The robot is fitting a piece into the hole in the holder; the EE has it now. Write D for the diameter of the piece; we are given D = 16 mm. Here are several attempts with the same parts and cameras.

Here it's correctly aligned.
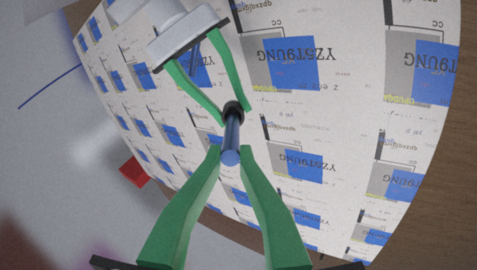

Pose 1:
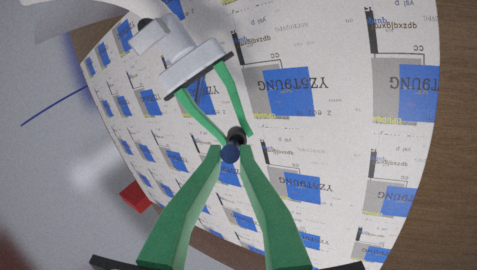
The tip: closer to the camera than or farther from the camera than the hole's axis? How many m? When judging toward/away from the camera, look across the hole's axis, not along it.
Closer, 0.004 m
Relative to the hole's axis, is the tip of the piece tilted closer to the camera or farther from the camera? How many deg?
Farther, 15°
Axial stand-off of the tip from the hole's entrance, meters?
Unclear from this far: probably 0.006 to 0.037 m. A closer look would help.

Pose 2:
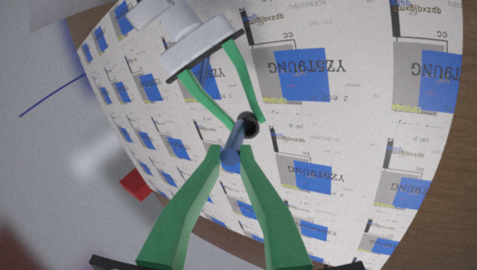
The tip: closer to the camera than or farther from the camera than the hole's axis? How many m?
Closer, 0.006 m
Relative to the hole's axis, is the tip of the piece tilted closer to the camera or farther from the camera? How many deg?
Farther, 2°
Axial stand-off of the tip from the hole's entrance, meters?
Unclear from this far: probably 0.000 to 0.009 m. A closer look would help.

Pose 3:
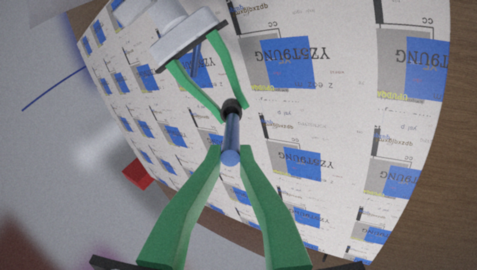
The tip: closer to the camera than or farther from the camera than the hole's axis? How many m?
0.000 m
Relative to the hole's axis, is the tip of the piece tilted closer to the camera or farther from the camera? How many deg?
Closer, 1°
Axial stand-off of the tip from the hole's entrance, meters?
Unclear from this far: probably 0.000 to 0.028 m. A closer look would help.

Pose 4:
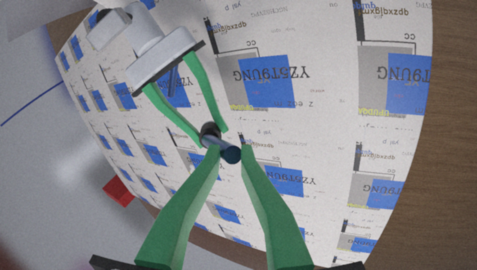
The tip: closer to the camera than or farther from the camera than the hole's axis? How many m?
Closer, 0.002 m
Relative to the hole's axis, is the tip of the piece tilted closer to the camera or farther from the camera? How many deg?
Farther, 15°
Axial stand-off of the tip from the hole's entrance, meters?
Unclear from this far: probably 0.000 to 0.016 m. A closer look would help.

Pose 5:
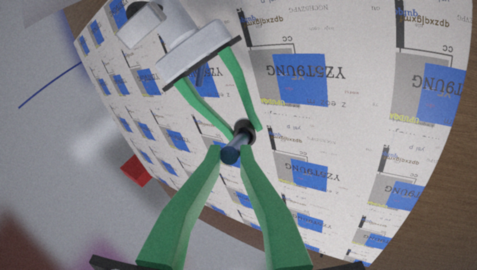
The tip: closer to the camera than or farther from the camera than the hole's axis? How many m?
Closer, 0.003 m
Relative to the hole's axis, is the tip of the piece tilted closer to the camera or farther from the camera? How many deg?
Farther, 17°
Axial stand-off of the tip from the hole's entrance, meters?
Unclear from this far: probably 0.000 to 0.012 m. A closer look would help.

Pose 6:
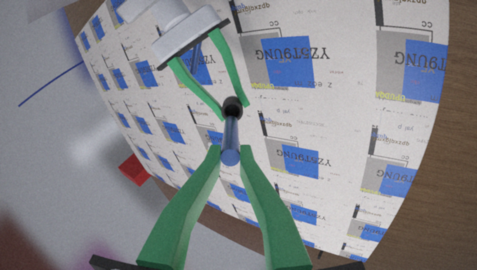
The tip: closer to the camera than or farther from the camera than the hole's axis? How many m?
Farther, 0.005 m
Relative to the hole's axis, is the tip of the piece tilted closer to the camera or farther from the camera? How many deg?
Farther, 2°
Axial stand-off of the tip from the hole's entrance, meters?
Unclear from this far: probably 0.003 to 0.032 m. A closer look would help.

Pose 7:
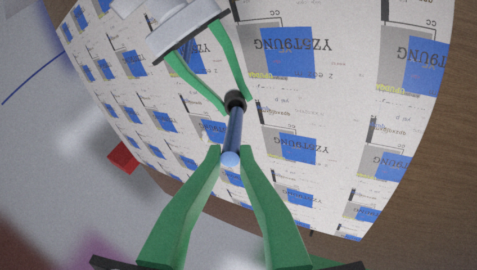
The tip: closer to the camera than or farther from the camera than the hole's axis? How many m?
Closer, 0.001 m
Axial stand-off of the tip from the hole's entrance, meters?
Unclear from this far: probably 0.000 to 0.026 m. A closer look would help.
